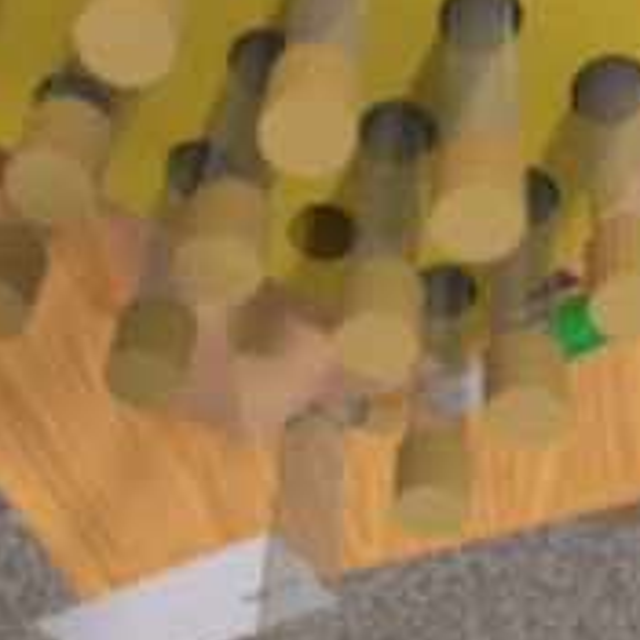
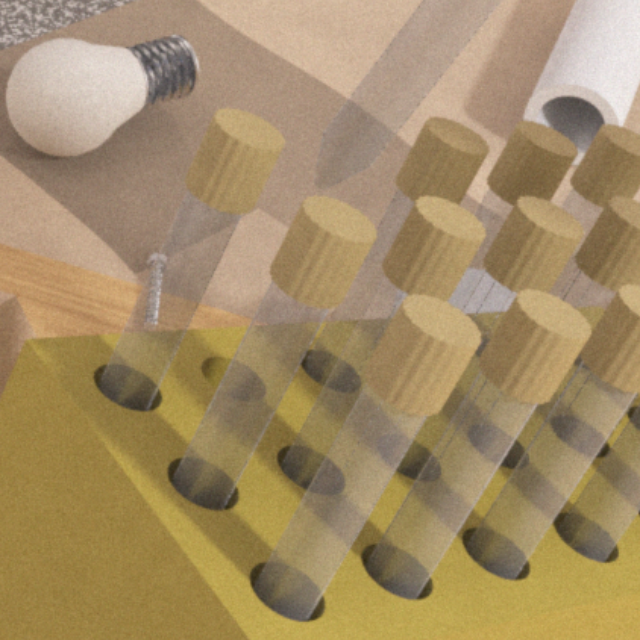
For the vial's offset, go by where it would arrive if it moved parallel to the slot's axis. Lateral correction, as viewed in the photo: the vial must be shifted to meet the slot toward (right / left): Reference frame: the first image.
Left
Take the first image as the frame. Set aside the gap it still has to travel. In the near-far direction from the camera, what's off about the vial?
It's too far from the camera.
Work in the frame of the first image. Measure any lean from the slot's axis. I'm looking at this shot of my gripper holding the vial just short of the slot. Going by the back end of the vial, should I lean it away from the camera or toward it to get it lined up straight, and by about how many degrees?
Away from the camera, 10.6°
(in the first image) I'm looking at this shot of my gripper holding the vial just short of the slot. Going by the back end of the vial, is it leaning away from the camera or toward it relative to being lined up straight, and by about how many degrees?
Toward the camera, 10.6°
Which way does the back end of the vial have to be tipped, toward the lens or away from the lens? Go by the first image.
Away from the lens
